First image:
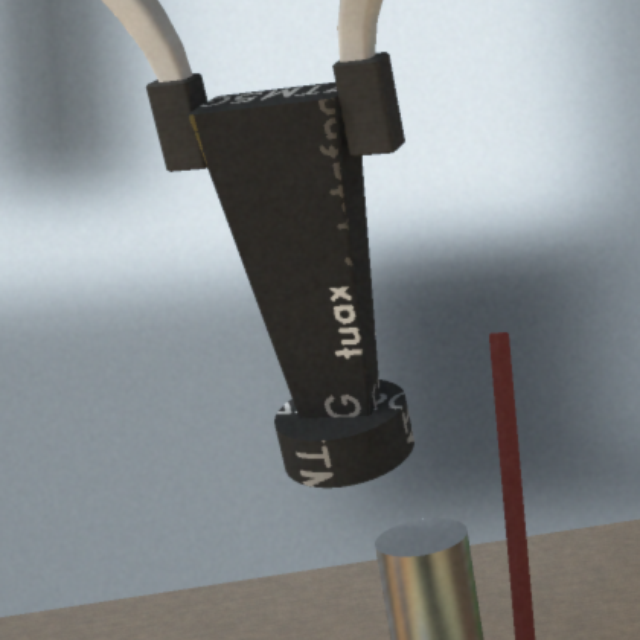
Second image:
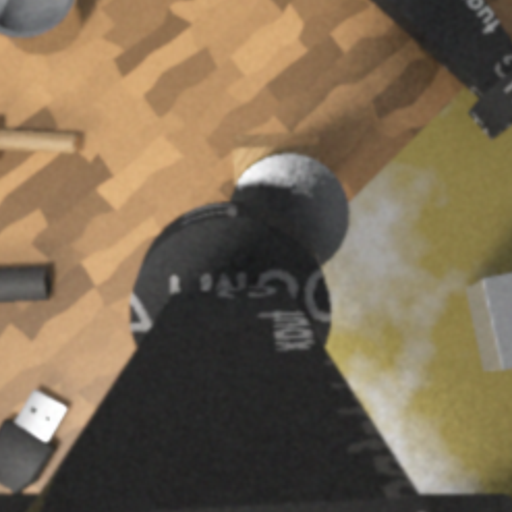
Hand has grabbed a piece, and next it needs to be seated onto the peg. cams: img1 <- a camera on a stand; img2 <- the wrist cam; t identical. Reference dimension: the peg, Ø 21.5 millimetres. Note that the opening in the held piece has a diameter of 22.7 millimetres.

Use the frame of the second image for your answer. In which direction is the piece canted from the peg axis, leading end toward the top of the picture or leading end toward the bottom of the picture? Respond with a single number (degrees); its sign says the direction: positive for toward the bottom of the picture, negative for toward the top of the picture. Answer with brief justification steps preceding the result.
Leading end at [231, 293]
50 mm back along its center line: [229, 429]
If it were straight, that would be at [215, 355]
The difference has a component of 75.9 px toward the bottom of the picture
At about 9.24 px/mm, that's 75.9 / 9.24 = 8.2 mm
Its tail end leans asin(8.2 / 50) = 9° that way, so its leading end points toward the top of the picture
So: -9
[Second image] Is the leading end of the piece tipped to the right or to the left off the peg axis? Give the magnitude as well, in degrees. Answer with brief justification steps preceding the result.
Leading end at [231, 293]
50 mm back along its center line: [229, 429]
If it were straight, that would be at [215, 355]
The difference has a component of 13.1 px to the right
At about 9.42 px/mm, that's 13.1 / 9.42 = 1.4 mm
Its tail end leans asin(1.4 / 50) = 2° that way, so its leading end points to the left
So: left, 2°
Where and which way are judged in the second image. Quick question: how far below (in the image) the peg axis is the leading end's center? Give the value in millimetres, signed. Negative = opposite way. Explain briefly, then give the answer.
Leading end at [231, 293], peg at [288, 215]
Gap along the axis ≈ 24.2 mm
Pushed straight on, it lands at [235, 275]
Its miss has a component of 59.5 px toward the bottom of the picture
Scale that way ≈ 5.63 px/mm
Offset = 59.5 / 5.63 = 10.6 mm
So: 10.6
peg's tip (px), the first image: [421, 536]
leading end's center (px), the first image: [349, 454]
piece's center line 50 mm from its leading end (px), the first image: [304, 242]
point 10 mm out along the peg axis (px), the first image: [414, 495]
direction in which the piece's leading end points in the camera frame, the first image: [0.16, 0.93, 0.33]
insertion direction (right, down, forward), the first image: [0.14, 0.97, 0.17]
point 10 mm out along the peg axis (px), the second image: [290, 218]
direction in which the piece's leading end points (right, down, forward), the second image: [-0.03, -0.27, 0.96]
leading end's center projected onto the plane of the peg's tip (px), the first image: [366, 556]
